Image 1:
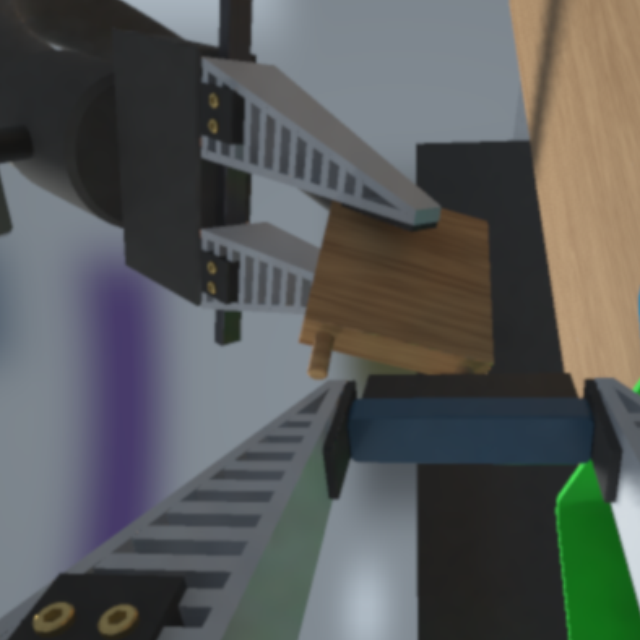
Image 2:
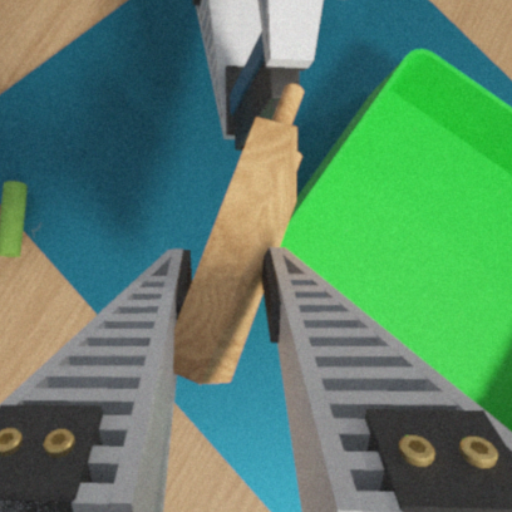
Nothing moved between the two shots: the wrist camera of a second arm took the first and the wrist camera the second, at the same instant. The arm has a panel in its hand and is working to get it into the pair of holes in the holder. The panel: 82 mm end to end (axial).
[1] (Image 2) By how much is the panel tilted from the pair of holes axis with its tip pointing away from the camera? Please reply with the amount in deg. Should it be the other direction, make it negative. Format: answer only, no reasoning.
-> 7.2
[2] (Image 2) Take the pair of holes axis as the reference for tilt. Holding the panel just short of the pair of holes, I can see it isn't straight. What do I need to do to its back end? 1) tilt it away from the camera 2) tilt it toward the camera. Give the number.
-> 1
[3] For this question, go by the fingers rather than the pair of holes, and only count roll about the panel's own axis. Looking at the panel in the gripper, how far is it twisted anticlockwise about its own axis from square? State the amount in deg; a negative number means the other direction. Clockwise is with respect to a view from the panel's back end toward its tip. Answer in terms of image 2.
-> 8.1
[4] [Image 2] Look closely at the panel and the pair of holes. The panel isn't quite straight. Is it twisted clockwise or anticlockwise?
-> anticlockwise
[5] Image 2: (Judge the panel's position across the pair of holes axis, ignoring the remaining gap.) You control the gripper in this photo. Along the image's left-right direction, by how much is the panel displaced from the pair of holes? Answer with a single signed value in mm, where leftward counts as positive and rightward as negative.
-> -10.4 mm
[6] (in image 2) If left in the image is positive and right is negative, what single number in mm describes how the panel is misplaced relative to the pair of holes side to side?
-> -10.4 mm
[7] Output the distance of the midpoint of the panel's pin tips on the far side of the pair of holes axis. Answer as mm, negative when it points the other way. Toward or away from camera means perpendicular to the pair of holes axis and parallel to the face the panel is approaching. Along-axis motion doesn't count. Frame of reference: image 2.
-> -17.5
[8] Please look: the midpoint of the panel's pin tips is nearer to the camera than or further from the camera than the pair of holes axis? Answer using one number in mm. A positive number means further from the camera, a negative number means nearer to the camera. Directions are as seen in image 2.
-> -17.5
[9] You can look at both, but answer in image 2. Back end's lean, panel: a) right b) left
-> b
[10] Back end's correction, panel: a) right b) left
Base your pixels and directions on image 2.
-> a
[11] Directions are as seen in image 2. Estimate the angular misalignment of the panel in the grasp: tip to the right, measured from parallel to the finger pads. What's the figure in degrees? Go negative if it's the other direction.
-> 21.5
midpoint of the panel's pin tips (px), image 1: (392, 392)
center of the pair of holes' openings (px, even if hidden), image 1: (467, 389)
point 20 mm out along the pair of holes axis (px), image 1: (467, 355)
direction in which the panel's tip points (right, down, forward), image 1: [-0.07, 0.76, -0.65]
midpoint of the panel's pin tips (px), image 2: (294, 124)
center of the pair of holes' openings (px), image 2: (263, 128)
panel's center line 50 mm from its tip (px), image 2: (239, 272)
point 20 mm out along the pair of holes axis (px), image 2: (264, 183)
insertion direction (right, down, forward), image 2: [-0.01, -0.99, 0.12]
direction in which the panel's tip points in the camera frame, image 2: [0.37, -0.92, 0.15]
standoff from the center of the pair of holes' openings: 6.4 mm
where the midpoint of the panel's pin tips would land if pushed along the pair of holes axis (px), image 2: (294, 105)
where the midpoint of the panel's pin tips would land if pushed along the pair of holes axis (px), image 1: (389, 404)
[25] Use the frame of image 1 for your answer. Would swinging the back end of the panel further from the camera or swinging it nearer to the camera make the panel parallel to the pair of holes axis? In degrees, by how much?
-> further, 21.8°
